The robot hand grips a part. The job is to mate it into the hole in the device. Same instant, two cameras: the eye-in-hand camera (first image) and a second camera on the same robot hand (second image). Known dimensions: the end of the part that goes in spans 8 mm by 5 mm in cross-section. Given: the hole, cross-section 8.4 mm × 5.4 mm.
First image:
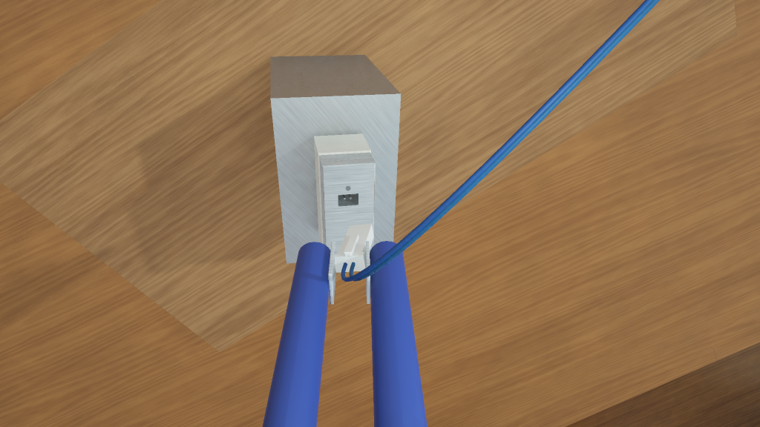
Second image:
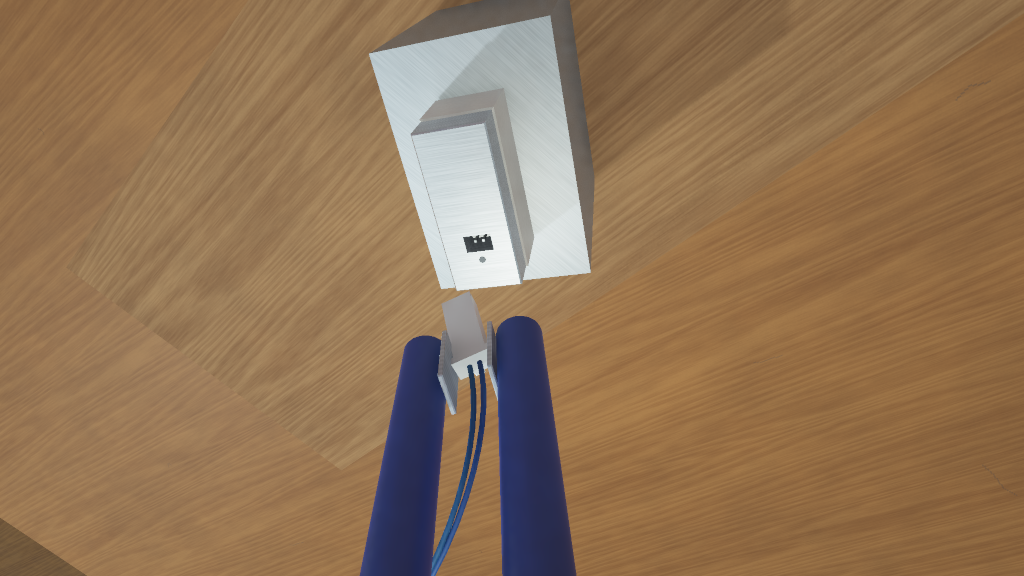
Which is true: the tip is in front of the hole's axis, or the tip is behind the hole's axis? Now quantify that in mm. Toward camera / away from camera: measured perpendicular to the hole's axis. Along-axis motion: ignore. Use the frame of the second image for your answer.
3 mm behind
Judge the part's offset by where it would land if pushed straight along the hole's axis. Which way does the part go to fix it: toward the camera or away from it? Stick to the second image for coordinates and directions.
Toward the camera, 3 mm.
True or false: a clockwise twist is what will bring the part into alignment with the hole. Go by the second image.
True
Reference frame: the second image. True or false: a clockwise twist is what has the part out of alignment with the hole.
False
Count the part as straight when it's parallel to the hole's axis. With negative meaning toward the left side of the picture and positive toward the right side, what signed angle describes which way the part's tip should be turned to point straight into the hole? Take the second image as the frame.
+20°
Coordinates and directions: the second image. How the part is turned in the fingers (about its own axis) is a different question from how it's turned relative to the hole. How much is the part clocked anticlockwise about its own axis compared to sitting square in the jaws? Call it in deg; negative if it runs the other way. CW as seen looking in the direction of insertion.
8
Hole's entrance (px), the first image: (348, 200)
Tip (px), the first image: (362, 230)
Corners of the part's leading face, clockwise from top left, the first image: (350, 225), (372, 223), (374, 235), (352, 237)
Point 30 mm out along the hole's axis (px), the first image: (360, 239)
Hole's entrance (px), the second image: (478, 243)
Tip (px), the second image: (459, 303)
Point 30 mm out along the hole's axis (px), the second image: (458, 297)
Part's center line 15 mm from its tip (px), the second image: (468, 339)
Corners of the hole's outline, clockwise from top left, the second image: (462, 237), (490, 233), (494, 249), (467, 252)
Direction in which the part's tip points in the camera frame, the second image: [-0.20, -0.56, 0.80]
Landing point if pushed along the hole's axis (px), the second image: (478, 251)
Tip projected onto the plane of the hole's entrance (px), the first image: (350, 194)
